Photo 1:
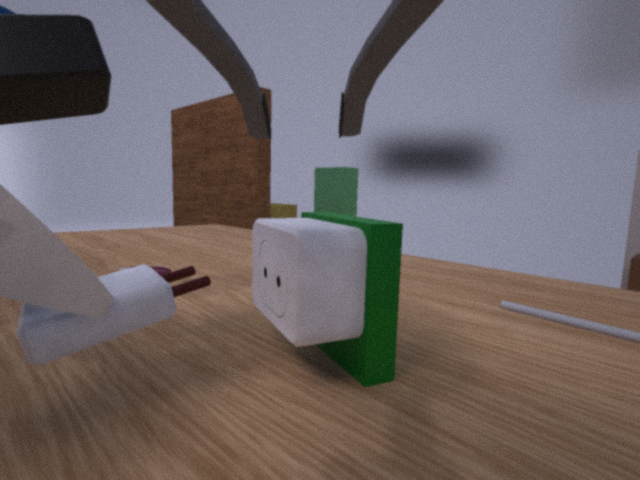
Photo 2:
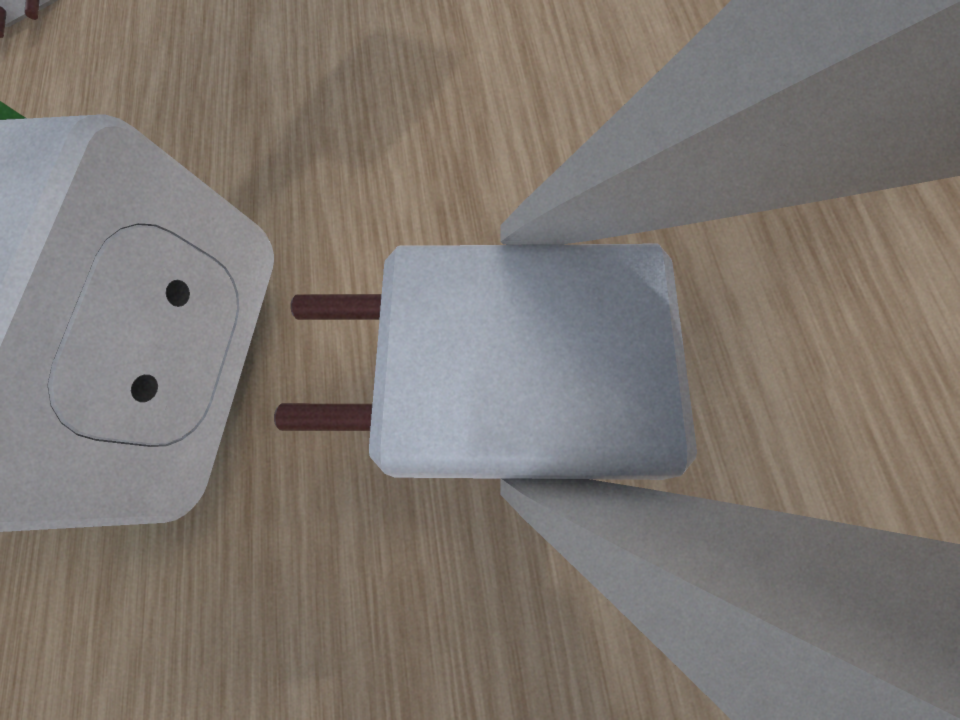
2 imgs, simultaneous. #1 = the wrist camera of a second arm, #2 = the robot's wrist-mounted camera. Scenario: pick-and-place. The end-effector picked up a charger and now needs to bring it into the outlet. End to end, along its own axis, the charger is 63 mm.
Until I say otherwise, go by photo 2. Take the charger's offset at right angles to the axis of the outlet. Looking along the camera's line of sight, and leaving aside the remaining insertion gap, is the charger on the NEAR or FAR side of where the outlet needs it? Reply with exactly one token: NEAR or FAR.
NEAR

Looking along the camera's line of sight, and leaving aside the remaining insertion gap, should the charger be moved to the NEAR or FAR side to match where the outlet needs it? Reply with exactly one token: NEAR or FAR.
FAR

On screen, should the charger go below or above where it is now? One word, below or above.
above

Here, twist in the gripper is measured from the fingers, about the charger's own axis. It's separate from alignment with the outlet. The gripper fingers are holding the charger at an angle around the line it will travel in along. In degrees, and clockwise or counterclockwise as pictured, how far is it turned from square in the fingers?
18.1 degrees, clockwise

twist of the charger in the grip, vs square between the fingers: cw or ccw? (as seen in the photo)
cw

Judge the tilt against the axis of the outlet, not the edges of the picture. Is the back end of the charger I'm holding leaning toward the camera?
No.

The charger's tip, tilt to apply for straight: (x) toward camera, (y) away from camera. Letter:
y

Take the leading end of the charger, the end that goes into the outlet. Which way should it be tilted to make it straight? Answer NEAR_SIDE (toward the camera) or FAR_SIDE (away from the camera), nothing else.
FAR_SIDE

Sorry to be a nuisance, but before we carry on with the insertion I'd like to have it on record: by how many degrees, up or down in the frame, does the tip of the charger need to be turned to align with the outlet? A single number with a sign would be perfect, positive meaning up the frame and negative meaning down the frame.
+6.9°

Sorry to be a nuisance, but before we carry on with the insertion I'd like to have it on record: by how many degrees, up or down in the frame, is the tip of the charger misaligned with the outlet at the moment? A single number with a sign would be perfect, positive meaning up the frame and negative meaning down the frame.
-6.9°

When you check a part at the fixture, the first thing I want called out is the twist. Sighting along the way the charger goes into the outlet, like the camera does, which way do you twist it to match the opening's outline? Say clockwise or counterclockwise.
counterclockwise
